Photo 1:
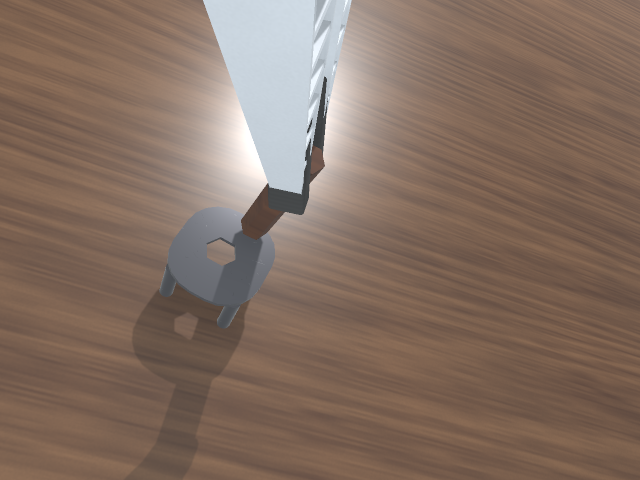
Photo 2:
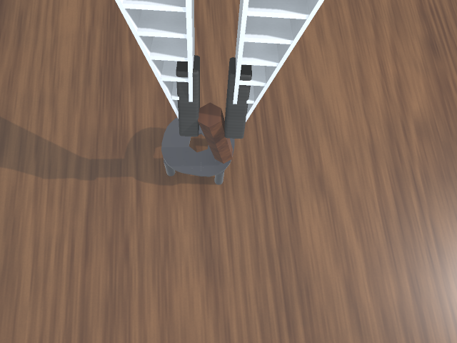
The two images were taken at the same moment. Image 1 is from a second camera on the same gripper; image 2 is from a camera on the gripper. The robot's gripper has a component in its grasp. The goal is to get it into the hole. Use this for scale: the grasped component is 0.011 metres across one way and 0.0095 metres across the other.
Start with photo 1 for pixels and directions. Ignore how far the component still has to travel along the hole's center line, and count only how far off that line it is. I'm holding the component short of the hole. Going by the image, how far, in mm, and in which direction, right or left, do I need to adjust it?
7.1 mm, left
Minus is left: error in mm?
7.1 mm
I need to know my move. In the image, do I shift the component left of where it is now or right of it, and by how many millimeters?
Left of it, 7.1 mm
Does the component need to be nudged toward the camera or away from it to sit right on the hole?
Toward it
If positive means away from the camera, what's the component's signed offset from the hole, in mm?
+14.0 mm
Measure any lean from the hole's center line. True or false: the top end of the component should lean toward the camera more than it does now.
False
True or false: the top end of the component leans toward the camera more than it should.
True
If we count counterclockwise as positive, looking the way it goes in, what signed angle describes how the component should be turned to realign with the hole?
-8°
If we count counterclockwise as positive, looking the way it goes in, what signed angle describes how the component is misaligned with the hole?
8°
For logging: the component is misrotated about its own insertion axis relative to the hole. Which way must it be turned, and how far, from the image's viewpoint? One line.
clockwise 8 degrees
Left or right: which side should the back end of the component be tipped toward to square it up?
Left
